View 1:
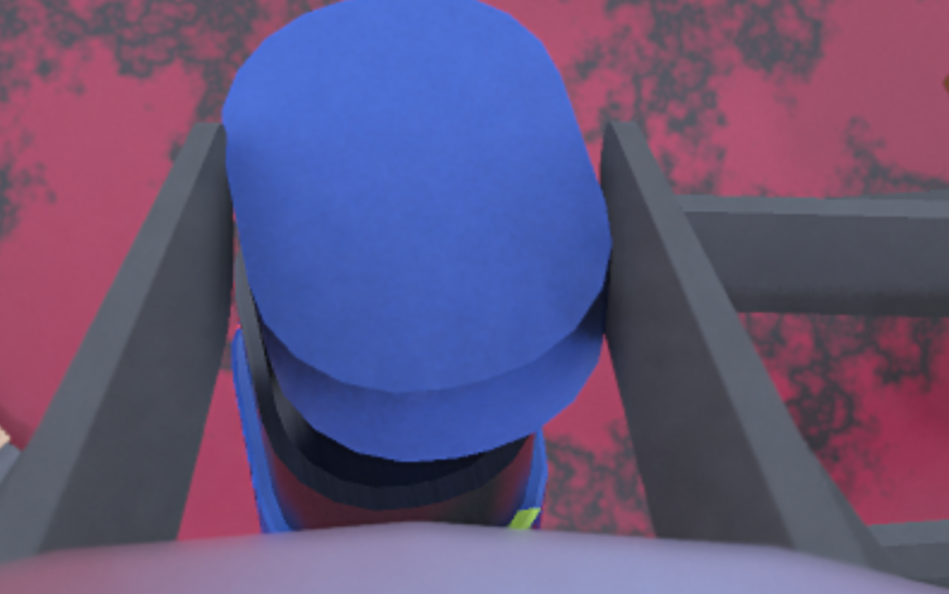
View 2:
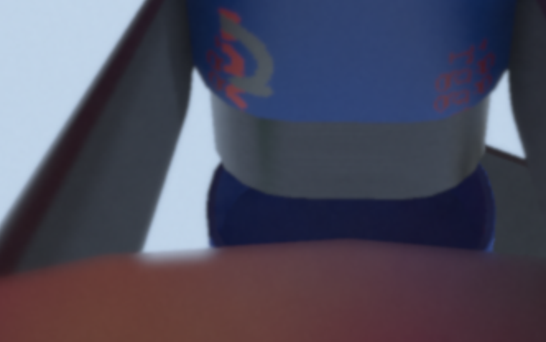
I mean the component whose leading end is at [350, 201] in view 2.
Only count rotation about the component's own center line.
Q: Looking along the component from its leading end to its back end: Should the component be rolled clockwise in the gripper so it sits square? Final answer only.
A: No
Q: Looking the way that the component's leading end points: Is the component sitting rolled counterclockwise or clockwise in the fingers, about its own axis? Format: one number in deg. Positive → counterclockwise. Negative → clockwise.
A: +12.4
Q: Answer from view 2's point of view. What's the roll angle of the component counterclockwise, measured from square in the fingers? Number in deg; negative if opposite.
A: -12.4
